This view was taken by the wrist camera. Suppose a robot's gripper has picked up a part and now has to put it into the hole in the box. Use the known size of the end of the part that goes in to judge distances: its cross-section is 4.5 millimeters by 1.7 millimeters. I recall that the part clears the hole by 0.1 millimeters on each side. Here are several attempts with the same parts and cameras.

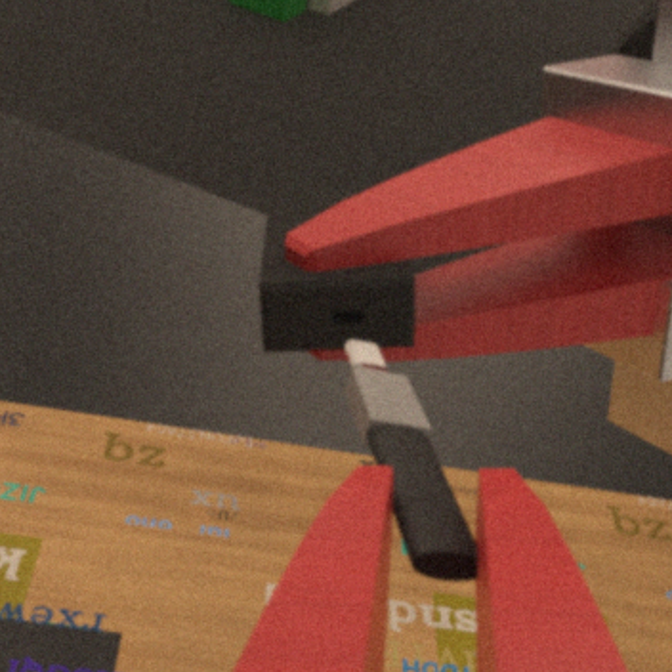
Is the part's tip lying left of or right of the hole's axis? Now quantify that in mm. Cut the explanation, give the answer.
Right, 1.6 mm

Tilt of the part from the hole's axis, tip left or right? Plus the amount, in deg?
Left, 7.0°
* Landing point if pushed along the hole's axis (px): [358, 318]
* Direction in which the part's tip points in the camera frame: [-0.11, -0.52, 0.84]
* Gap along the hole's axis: 10.2 mm

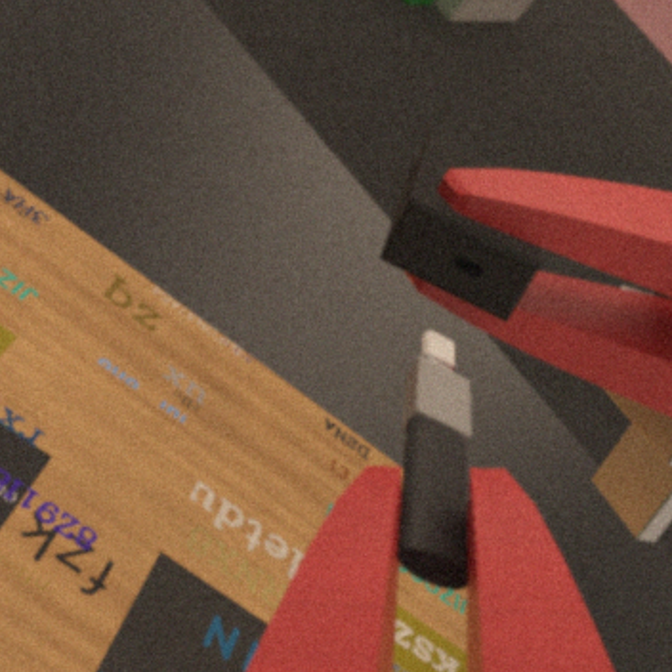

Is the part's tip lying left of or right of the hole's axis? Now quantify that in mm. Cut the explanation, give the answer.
Left, 2.6 mm

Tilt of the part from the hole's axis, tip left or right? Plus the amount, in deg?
Left, 2.8°
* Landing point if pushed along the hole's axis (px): [447, 281]
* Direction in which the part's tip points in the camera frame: [0.12, -0.54, 0.83]
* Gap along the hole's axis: 23.3 mm

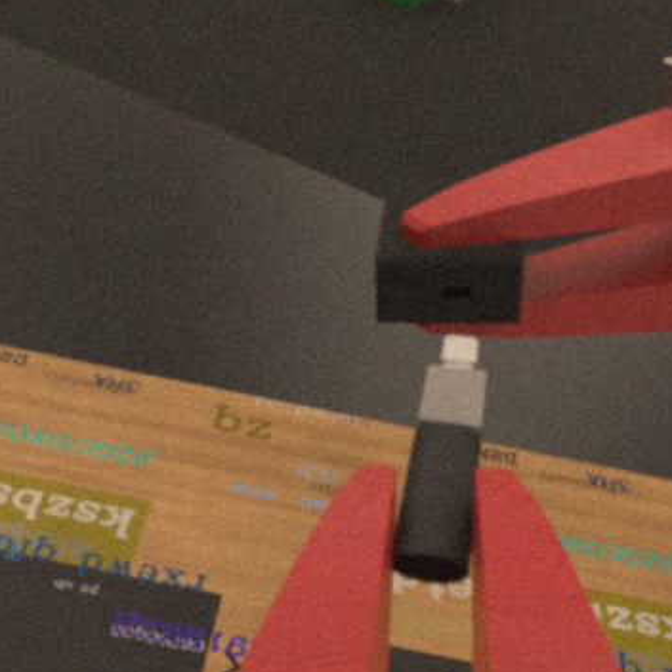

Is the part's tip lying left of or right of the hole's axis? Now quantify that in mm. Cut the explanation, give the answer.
Right, 0.5 mm

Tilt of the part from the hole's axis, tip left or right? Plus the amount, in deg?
Right, 3.7°
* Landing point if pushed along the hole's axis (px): [460, 283]
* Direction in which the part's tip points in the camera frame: [0.18, -0.54, 0.82]
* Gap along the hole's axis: 21.2 mm

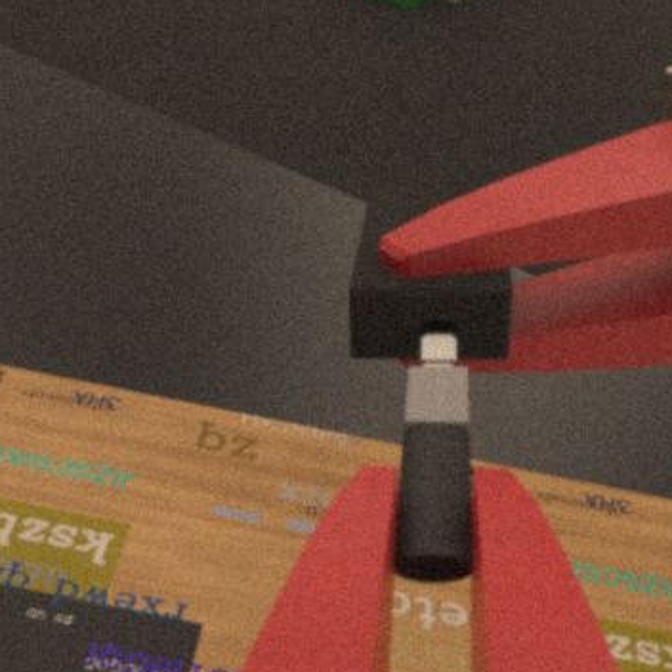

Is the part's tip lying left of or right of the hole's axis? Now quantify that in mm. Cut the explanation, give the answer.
0.0 mm

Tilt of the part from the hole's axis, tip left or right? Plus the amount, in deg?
0.0°
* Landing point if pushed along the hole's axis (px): [439, 327]
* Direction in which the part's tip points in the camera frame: [0.12, -0.54, 0.83]
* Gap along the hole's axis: 4.3 mm

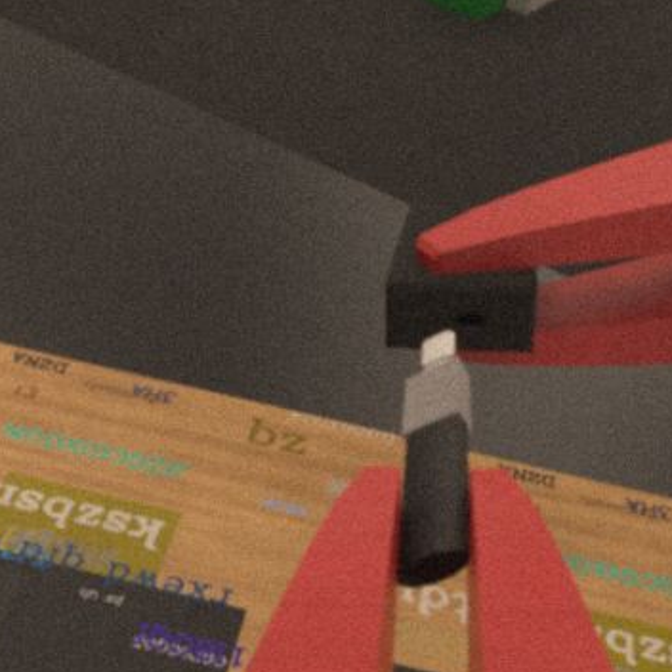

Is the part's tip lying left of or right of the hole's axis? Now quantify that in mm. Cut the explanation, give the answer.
Left, 3.6 mm

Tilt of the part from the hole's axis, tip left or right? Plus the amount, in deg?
Left, 3.5°
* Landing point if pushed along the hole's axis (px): [446, 296]
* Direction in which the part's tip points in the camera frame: [0.12, -0.54, 0.83]
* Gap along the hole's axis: 16.0 mm
